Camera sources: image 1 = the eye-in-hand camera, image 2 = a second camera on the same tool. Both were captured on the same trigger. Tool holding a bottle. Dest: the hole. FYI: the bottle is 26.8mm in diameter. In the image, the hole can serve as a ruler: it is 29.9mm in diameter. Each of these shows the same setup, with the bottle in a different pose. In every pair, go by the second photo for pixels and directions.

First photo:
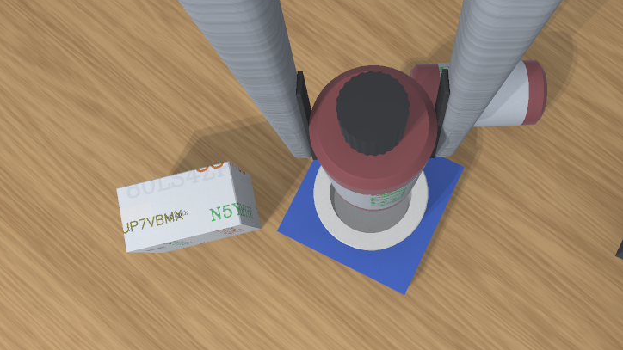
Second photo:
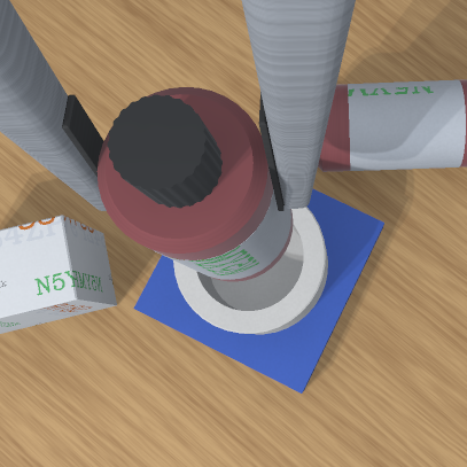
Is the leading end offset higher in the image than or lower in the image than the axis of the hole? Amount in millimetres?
Higher, 3.6 mm
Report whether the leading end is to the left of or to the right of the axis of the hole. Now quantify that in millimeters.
Right, 1.1 mm
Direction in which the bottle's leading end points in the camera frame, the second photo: [0.02, 0.15, 0.99]

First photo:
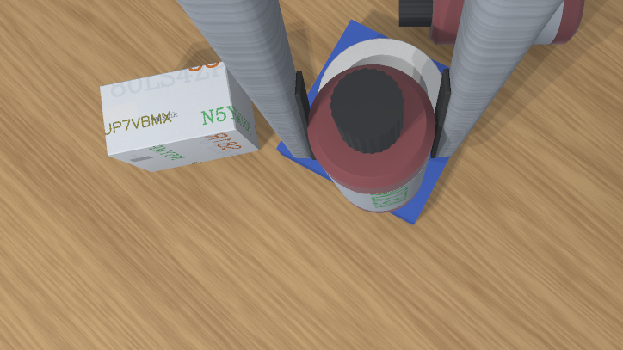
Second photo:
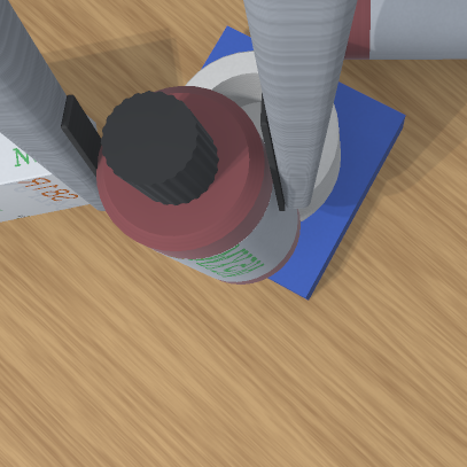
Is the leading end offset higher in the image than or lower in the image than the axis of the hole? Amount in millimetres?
Lower, 24.6 mm
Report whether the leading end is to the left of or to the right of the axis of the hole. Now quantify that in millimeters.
Left, 0.9 mm
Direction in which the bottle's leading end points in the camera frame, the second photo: [0.07, 0.17, 0.98]

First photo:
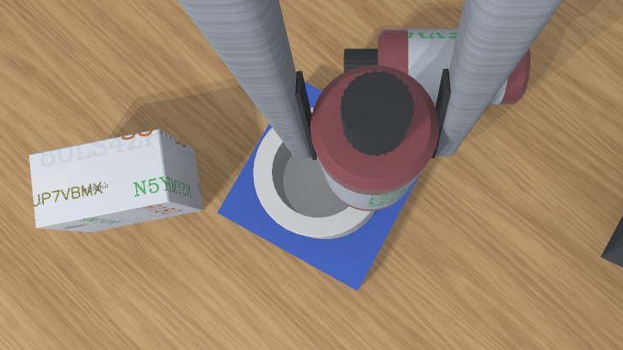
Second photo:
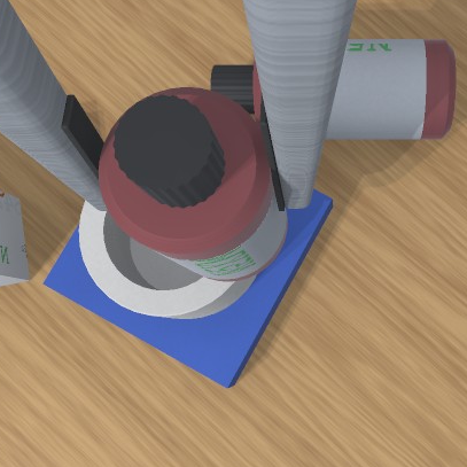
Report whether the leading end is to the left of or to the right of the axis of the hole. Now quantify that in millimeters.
Right, 15.9 mm
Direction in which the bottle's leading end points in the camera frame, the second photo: [-0.01, 0.15, 0.99]

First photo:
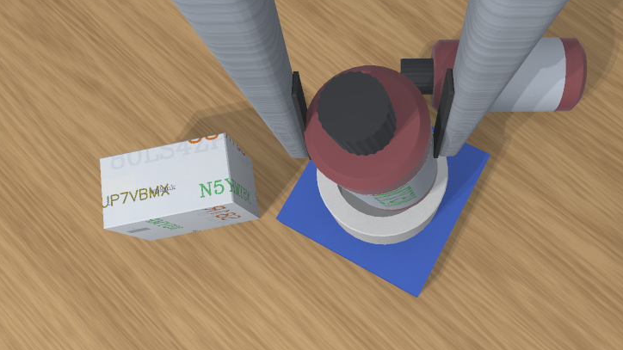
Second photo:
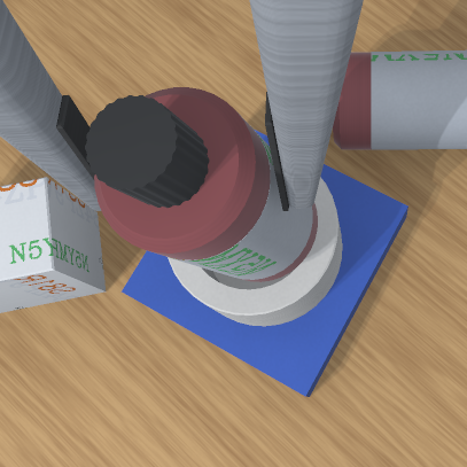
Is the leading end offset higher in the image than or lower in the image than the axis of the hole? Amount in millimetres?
Lower, 0.8 mm
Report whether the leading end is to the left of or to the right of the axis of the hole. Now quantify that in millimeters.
Right, 3.8 mm
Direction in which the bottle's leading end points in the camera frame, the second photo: [0.18, 0.15, 0.97]

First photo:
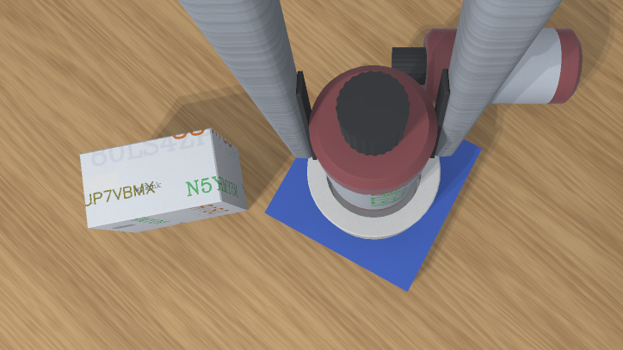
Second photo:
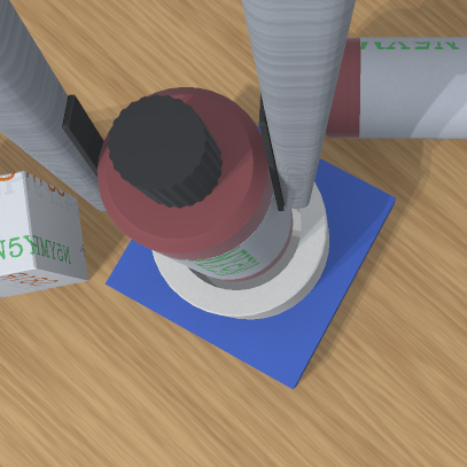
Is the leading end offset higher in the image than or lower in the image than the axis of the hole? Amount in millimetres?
0.0 mm
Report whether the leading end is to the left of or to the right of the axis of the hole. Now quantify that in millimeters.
0.0 mm
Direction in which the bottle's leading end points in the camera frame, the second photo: [0.02, 0.15, 0.99]
